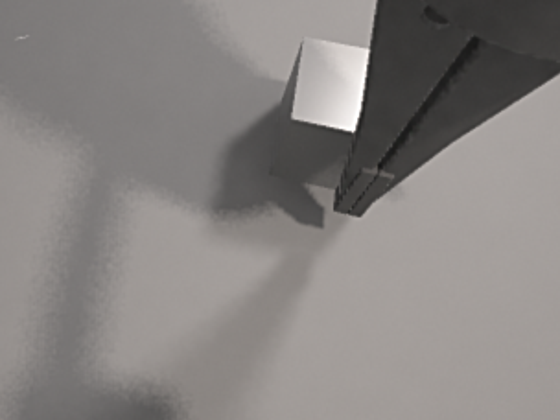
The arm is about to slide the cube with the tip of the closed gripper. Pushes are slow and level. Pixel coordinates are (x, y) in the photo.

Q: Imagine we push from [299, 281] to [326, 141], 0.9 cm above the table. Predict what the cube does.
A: It slides along with almost no turn.
